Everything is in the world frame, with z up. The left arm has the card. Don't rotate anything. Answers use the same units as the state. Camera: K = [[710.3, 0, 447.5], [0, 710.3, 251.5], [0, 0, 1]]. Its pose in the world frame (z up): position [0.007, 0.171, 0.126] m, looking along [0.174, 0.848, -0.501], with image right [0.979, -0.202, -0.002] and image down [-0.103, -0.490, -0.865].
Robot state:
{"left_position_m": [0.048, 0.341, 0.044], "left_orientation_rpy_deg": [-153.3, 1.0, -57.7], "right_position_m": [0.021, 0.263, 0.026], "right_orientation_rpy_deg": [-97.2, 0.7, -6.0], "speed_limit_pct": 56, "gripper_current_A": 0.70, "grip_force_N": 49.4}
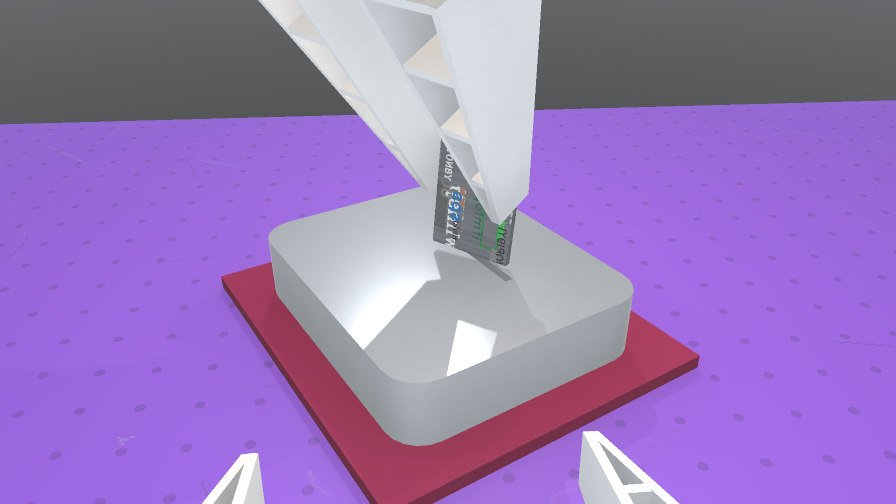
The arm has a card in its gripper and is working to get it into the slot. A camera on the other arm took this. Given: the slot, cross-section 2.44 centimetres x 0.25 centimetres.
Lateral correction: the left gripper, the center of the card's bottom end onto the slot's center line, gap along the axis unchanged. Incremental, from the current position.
[0.004, -0.002, 0.000]
